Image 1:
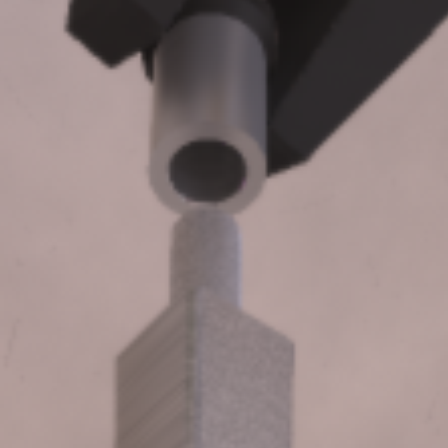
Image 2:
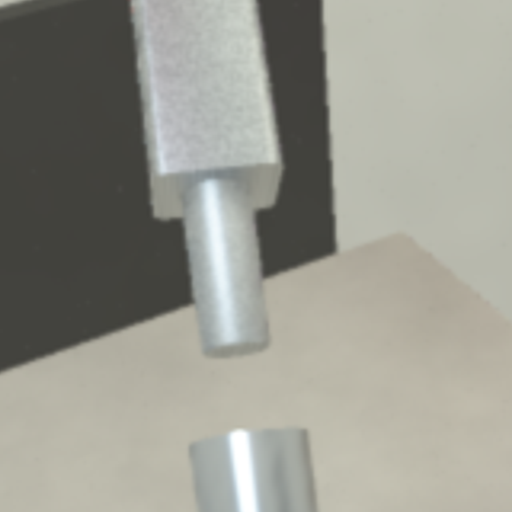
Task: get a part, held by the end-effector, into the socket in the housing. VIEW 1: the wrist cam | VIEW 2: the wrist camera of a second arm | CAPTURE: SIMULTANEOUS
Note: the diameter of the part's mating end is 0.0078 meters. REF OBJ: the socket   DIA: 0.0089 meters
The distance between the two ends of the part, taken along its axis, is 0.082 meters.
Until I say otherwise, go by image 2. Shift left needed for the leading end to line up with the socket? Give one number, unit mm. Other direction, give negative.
0
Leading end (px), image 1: (206, 234)
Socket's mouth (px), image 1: (207, 173)
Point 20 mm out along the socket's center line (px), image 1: (204, 301)
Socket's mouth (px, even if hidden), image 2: (248, 438)
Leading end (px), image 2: (236, 350)
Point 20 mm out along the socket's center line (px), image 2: (224, 260)
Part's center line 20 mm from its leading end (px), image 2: (213, 171)
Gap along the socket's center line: 10 mm
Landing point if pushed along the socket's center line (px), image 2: (248, 438)
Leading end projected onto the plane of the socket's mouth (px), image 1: (207, 173)
